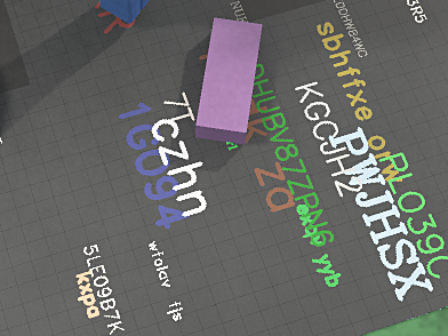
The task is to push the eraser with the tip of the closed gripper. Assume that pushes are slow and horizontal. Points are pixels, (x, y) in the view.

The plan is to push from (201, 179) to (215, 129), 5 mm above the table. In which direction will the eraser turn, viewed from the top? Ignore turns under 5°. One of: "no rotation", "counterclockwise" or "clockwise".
no rotation
